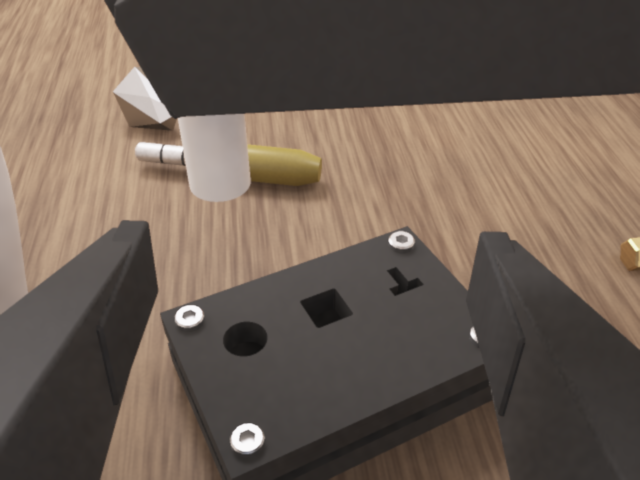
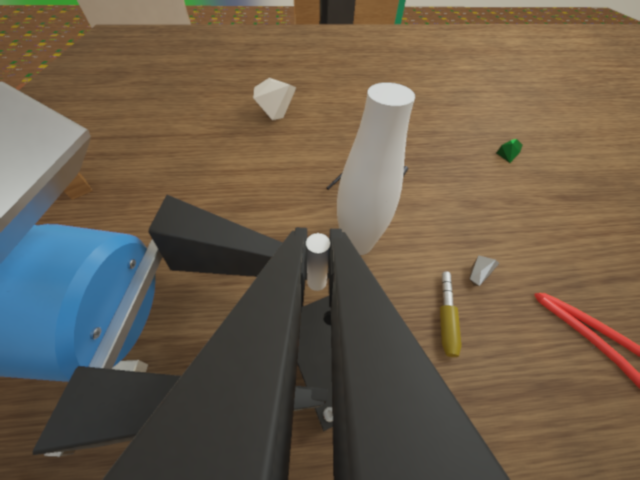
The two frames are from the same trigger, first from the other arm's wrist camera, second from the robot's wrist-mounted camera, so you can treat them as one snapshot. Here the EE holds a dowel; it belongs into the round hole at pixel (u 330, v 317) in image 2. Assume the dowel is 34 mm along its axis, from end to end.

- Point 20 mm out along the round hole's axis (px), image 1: x=237, y=275
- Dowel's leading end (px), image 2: x=316, y=282
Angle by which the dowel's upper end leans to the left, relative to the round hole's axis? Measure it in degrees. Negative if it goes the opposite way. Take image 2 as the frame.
0
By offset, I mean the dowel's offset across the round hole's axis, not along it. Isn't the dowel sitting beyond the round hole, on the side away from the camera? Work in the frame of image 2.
No
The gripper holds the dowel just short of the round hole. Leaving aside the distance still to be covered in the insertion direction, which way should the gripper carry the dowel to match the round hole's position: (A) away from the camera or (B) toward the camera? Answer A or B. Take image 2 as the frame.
A
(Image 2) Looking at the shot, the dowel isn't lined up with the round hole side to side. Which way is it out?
Left
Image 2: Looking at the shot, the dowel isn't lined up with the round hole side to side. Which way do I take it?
Right
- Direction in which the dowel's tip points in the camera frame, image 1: [0.00, 0.72, 0.69]
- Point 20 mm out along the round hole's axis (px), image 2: x=332, y=305
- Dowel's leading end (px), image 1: x=220, y=182
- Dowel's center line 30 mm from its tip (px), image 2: x=318, y=248
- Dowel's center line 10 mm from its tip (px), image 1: x=212, y=127
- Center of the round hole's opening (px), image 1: x=245, y=338
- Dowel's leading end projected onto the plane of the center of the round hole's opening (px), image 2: x=315, y=318
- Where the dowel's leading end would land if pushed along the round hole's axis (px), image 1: x=245, y=374
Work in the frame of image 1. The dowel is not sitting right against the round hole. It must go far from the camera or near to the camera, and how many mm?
Far from the camera, by 9.6 mm.
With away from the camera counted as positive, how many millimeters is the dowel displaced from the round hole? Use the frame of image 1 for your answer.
-9.6 mm
